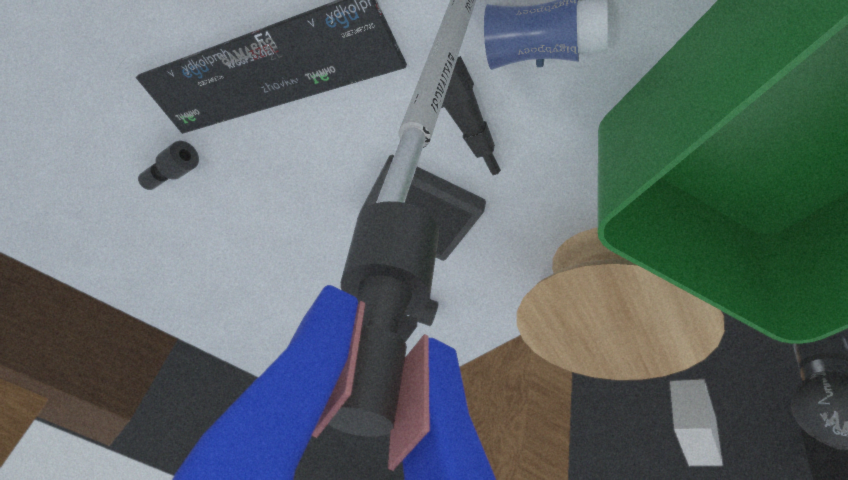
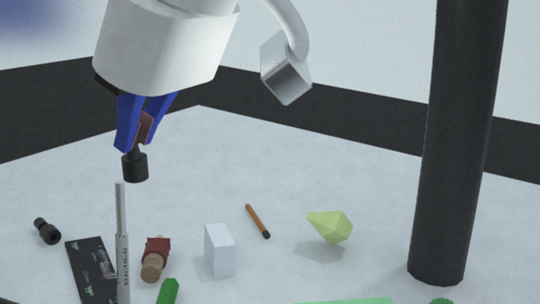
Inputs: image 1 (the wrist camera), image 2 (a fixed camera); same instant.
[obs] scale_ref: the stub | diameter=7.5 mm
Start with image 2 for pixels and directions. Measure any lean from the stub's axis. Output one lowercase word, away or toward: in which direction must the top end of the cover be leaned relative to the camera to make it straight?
away
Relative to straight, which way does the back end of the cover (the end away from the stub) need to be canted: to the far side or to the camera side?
Far side
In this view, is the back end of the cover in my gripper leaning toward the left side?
Yes
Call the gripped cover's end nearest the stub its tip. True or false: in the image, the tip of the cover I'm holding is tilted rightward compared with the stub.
True
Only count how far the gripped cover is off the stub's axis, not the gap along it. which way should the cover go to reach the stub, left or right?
left
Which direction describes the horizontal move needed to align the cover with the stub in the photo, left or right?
Left
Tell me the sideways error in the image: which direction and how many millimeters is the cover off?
Right, 12.7 mm
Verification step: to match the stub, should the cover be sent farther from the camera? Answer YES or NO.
YES
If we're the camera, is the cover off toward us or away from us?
toward us
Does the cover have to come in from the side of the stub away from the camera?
No
